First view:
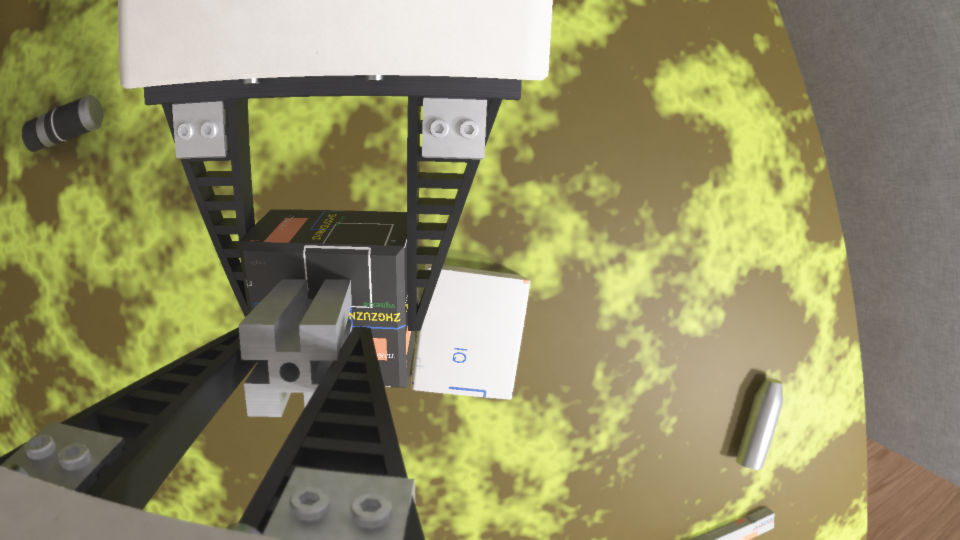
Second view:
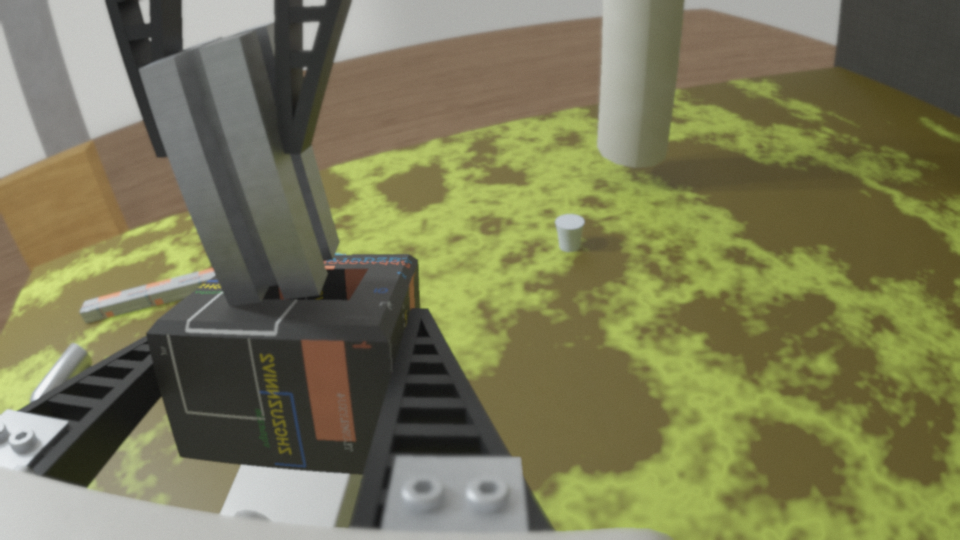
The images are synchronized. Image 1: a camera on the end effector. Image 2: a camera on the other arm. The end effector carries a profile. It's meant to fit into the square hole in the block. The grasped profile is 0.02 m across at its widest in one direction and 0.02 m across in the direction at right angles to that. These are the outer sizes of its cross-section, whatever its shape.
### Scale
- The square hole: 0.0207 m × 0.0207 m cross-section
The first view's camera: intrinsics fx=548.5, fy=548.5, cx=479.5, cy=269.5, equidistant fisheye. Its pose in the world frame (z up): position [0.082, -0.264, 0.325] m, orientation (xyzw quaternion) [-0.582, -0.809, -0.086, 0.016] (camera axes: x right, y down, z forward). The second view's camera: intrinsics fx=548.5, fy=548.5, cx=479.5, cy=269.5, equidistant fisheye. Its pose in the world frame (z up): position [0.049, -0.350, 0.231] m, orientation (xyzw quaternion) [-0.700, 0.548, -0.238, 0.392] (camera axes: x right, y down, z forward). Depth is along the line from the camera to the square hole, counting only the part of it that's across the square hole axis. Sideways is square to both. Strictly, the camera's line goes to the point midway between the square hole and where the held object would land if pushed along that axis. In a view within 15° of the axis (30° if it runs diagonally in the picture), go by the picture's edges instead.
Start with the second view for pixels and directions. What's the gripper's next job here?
Tilt the profile's tail end 13 degrees right and 11 degrees to the far side, pivoting on its tip. Move the profile 5.8 mm right and 3.6 mm to the far side. Then push it straight in.

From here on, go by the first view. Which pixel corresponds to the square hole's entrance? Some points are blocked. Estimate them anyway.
x=308, y=321

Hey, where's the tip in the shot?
x=317, y=313

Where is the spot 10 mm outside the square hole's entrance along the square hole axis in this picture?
x=299, y=339

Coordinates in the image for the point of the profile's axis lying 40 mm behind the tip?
x=296, y=358

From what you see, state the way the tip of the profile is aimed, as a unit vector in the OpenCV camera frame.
[-0.17, -0.17, 0.97]

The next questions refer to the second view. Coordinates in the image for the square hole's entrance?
x=314, y=282

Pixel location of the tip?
x=286, y=272

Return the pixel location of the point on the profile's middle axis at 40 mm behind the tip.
x=224, y=88

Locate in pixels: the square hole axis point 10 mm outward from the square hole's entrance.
x=310, y=238

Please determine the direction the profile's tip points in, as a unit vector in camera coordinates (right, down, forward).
[0.14, 0.83, 0.54]

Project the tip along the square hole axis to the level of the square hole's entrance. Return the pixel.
x=288, y=291

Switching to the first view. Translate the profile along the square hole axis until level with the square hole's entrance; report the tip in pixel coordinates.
x=320, y=307
